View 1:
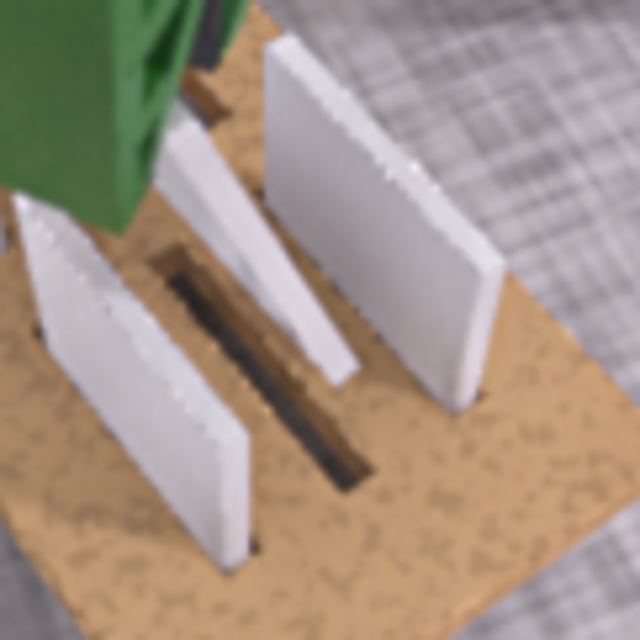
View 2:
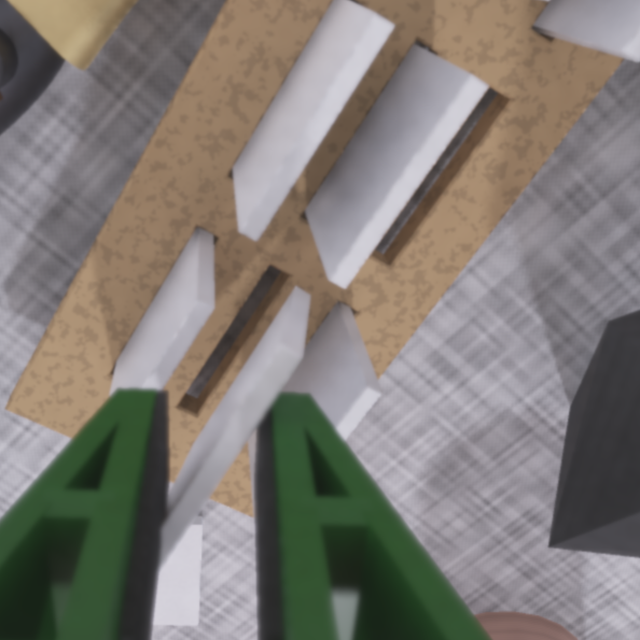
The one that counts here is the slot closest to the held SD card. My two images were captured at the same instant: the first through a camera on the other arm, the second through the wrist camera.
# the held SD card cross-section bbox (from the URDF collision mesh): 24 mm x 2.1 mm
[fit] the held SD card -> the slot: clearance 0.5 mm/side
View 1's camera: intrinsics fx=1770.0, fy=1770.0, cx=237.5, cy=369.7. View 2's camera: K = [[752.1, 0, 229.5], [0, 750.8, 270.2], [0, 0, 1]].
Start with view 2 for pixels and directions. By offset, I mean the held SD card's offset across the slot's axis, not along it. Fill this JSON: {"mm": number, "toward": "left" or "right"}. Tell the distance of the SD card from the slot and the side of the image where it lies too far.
{"mm": 2.3, "toward": "right"}

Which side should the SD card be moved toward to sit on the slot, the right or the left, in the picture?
left

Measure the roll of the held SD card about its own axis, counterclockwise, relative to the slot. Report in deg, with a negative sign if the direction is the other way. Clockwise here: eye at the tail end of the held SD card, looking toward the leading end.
-0.8

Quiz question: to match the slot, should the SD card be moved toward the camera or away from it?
Away from it

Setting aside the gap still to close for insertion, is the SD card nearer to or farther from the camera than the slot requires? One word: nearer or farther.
nearer

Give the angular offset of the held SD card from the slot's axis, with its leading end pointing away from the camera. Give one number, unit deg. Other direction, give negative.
17.6

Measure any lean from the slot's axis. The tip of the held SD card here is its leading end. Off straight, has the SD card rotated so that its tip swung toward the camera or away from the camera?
Away from the camera

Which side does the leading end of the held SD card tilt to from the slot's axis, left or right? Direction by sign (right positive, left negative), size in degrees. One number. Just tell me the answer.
7.4

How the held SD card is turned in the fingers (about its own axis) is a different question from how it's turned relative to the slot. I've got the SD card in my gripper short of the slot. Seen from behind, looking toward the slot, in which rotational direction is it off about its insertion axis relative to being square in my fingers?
Clockwise
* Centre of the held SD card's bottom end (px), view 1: (252, 272)
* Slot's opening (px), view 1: (257, 361)
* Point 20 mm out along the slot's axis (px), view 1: (257, 220)
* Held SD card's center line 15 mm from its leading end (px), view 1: (177, 165)
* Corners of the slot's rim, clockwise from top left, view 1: (147, 260), (180, 240), (375, 469), (341, 492)
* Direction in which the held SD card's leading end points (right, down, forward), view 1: [0.34, 0.42, 0.84]
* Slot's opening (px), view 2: (231, 343)
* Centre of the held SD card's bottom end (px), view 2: (251, 370)
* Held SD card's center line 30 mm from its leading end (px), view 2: (216, 460)
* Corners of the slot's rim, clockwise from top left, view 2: (269, 265), (290, 276), (196, 415), (177, 406)
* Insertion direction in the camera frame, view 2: [-0.03, -0.41, 0.91]
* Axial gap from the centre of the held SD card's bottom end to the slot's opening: 9.1 mm
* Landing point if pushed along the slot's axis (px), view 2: (247, 335)
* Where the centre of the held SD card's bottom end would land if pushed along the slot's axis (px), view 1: (252, 332)

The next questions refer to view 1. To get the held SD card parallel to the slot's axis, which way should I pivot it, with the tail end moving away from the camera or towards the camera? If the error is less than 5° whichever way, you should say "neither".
neither

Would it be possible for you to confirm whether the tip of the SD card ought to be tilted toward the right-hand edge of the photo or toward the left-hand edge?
It ought to be tilted toward the left-hand edge.

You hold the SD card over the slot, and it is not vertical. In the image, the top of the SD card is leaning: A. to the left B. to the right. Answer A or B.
A

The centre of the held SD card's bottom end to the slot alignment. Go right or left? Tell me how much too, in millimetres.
Right, 0.4 mm
